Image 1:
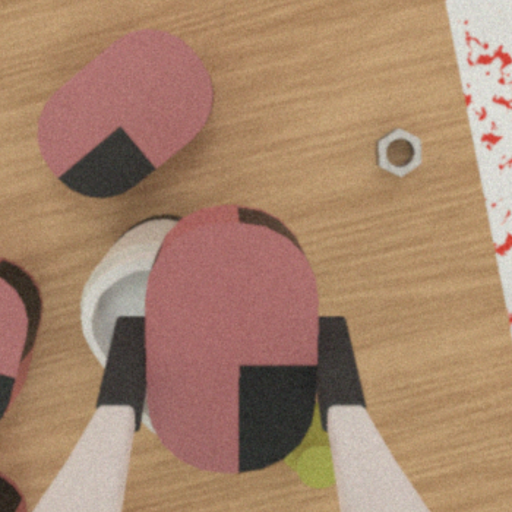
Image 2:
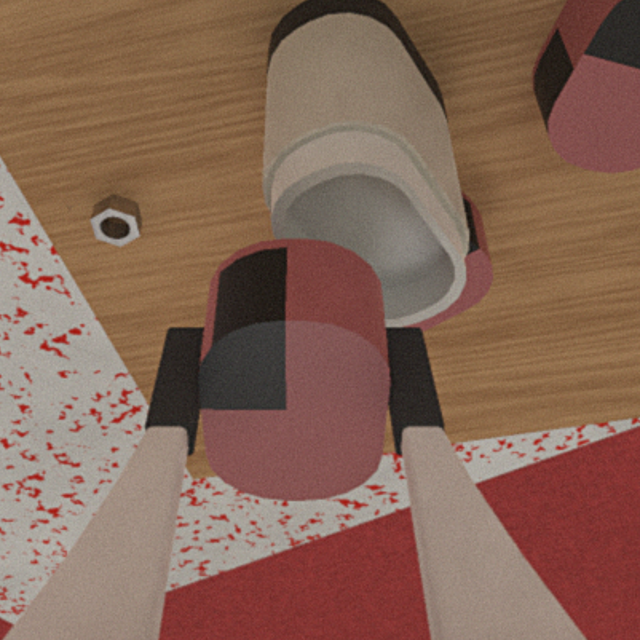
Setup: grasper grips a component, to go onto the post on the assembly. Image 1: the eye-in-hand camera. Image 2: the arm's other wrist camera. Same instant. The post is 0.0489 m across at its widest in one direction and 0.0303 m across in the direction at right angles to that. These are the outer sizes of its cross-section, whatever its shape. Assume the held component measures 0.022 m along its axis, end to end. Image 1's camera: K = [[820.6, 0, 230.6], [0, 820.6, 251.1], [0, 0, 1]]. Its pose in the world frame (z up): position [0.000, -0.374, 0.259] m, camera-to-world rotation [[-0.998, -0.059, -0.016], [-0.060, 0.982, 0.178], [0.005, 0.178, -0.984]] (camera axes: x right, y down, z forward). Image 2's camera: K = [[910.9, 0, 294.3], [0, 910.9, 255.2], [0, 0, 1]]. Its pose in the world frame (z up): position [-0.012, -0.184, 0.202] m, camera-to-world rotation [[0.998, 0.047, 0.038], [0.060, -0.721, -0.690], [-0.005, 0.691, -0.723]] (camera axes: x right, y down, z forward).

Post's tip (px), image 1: (166, 352)

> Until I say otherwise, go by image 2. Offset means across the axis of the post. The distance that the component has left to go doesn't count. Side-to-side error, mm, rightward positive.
-16 mm

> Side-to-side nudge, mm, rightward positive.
16 mm
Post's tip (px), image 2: (371, 252)
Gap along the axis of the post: 13 mm
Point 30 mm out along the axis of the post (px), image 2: (380, 364)
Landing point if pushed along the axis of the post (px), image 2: (295, 291)

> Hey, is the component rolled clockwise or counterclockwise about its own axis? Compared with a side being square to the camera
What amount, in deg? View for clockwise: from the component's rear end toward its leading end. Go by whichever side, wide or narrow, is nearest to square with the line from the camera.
Counterclockwise, 1°
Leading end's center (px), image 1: (230, 320)

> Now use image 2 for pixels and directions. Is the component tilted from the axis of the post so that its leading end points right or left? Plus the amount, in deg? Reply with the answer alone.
0°
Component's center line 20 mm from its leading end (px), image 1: (231, 349)
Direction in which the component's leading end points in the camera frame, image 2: [0.01, -0.66, 0.75]

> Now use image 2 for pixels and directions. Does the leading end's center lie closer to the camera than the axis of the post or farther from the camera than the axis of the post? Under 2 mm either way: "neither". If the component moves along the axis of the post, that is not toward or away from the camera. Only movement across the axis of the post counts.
Farther
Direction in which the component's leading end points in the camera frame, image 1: [-0.01, -0.22, 0.98]
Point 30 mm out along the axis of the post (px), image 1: (156, 395)
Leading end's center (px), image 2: (295, 335)
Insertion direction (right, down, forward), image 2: [0.01, -0.69, 0.72]
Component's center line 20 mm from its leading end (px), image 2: (294, 412)

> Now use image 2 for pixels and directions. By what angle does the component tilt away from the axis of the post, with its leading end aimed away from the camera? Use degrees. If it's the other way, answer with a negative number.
+2

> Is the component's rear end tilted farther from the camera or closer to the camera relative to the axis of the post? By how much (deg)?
Closer, 2°
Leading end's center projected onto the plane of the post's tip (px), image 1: (230, 306)
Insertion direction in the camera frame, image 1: [-0.01, -0.18, 0.98]

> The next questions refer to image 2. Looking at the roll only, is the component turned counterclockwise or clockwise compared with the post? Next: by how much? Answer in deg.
Clockwise, 32°

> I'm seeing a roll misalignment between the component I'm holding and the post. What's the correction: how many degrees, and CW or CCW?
32° CCW
